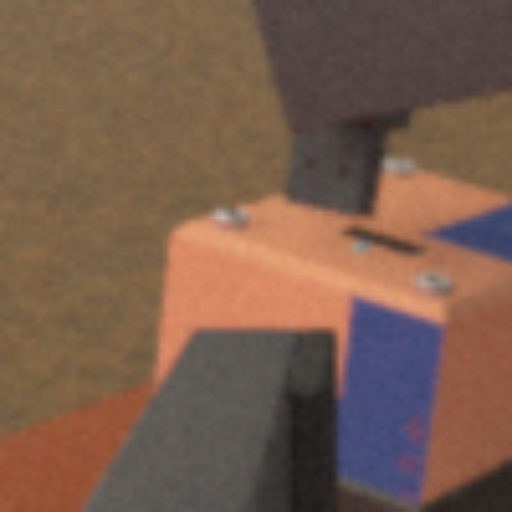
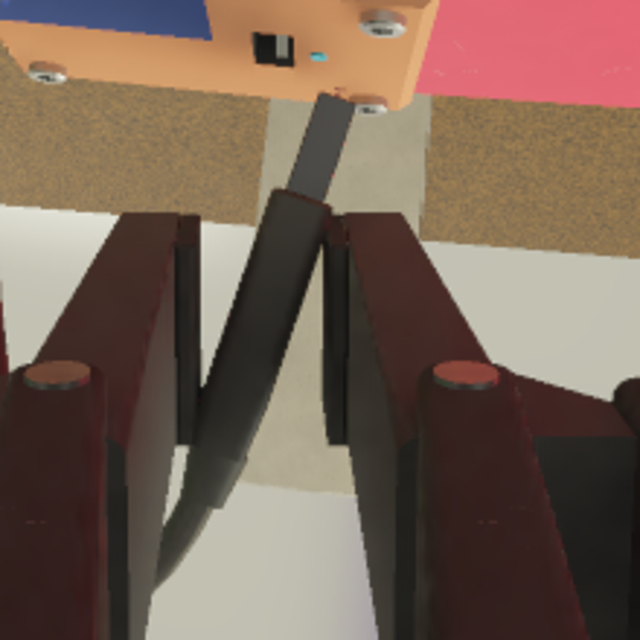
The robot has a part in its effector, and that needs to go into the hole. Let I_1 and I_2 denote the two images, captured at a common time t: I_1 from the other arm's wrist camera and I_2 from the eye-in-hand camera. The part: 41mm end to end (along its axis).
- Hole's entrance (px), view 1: [383, 240]
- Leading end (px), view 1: [328, 210]
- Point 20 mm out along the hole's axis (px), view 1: [402, 96]
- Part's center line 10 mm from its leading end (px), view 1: [341, 135]
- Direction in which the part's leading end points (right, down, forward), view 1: [-0.17, 0.98, 0.03]
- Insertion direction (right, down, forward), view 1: [-0.13, 0.96, 0.26]
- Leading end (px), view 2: [336, 105]
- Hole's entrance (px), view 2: [273, 50]
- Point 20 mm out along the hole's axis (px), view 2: [253, 222]
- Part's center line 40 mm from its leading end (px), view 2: [222, 439]
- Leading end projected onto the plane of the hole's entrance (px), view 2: [340, 68]
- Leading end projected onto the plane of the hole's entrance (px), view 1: [324, 243]

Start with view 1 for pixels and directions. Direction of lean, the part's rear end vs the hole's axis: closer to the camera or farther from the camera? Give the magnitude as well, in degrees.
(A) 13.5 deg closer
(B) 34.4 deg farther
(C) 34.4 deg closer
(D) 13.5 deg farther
D

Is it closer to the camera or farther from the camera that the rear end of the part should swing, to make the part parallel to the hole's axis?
Closer

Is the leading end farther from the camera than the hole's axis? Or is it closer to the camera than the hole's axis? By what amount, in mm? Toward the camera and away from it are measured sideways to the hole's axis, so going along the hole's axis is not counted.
Closer, 4.3 mm

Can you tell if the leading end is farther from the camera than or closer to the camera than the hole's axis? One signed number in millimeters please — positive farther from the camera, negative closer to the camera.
-4.3

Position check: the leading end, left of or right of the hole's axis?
Left

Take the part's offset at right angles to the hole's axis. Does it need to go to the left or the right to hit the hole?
right

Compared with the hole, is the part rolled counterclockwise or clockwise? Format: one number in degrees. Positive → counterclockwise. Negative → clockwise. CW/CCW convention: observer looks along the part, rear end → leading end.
-1.7

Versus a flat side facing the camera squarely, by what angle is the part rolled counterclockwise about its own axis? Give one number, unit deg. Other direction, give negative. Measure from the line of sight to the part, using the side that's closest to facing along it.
-33.9

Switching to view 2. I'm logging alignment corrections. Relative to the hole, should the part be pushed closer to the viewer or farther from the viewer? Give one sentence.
It should be pushed closer to the viewer.

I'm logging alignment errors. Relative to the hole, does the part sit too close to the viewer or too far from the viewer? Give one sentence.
It sits too far from the viewer.
